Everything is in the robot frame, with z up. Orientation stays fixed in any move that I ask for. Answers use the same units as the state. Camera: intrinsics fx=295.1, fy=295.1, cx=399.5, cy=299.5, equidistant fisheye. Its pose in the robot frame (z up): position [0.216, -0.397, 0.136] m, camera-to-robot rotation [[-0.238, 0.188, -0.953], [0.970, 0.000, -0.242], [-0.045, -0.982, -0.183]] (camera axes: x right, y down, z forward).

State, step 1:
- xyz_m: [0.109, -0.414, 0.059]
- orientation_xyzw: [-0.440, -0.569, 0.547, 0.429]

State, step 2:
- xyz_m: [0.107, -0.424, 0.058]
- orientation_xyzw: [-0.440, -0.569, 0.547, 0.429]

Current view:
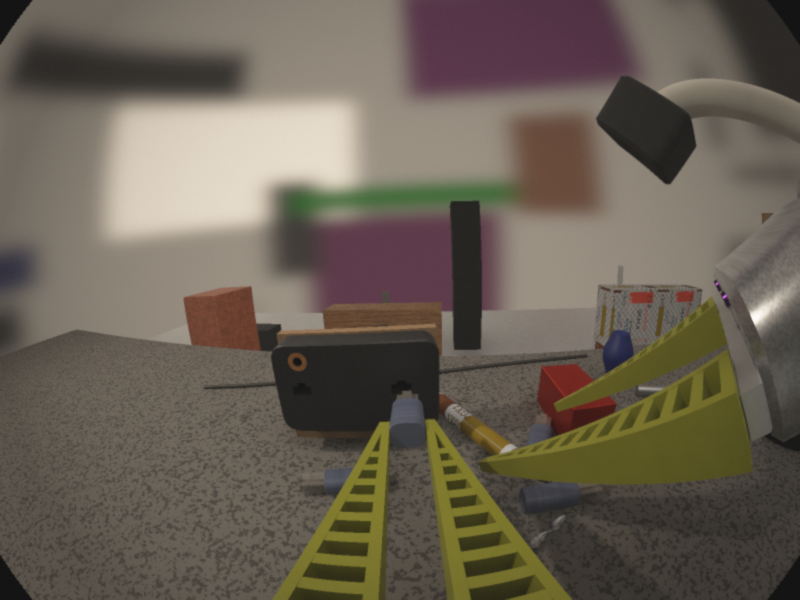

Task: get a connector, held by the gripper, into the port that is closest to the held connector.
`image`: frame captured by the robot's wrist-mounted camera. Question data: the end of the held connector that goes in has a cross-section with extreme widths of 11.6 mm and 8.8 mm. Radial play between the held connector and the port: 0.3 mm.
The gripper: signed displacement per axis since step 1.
[-0.002, -0.010, -0.001]
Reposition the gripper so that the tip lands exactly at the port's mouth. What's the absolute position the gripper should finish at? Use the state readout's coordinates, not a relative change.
[0.095, -0.430, 0.058]
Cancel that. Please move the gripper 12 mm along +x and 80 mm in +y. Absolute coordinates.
[0.119, -0.344, 0.058]
